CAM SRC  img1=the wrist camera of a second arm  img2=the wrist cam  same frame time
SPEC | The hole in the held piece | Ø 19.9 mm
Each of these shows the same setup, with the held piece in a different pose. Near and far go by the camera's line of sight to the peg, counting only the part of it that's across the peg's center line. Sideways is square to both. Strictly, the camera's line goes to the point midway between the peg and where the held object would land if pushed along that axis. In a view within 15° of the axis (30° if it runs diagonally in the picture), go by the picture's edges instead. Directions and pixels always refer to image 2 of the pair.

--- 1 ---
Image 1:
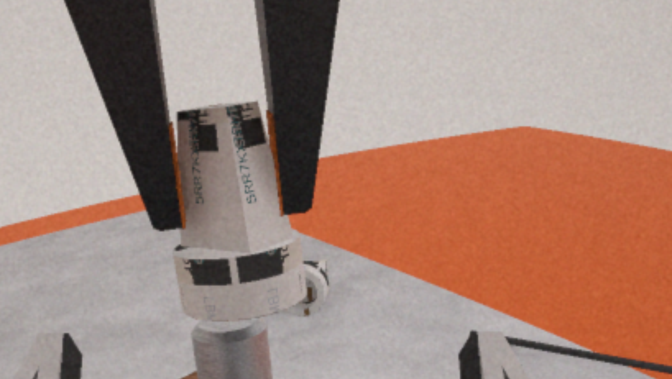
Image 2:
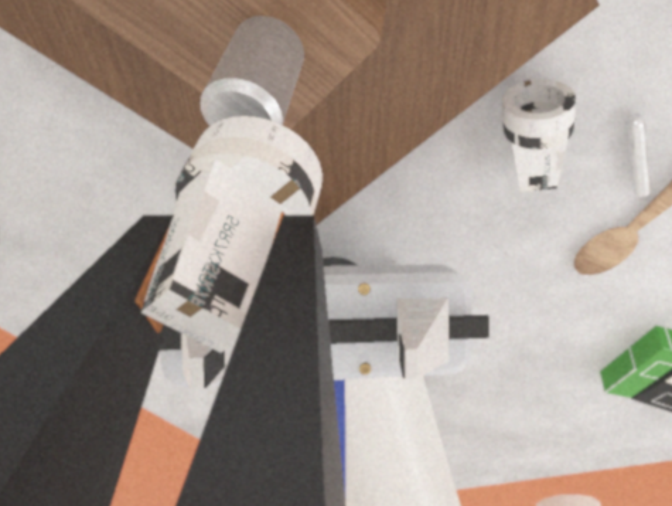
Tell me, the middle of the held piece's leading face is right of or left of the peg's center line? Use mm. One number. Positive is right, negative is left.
8
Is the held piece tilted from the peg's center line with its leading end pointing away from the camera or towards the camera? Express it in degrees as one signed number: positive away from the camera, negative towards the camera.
2

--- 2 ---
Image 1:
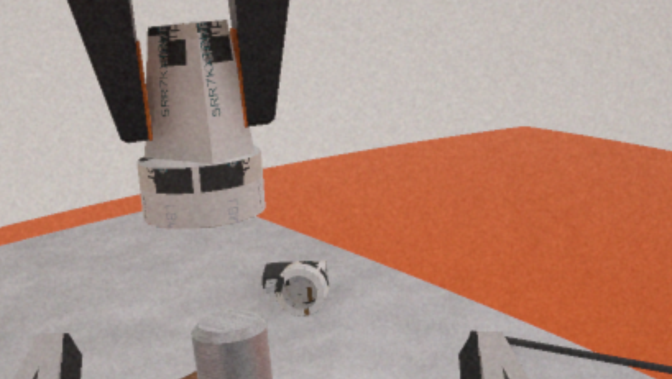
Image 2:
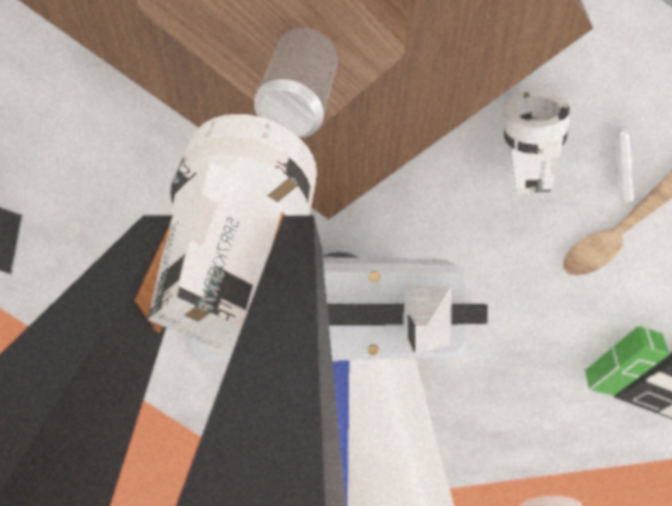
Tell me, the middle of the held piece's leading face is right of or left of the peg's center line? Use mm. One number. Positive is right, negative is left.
-3
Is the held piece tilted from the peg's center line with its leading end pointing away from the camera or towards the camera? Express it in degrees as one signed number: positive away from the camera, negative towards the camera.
0
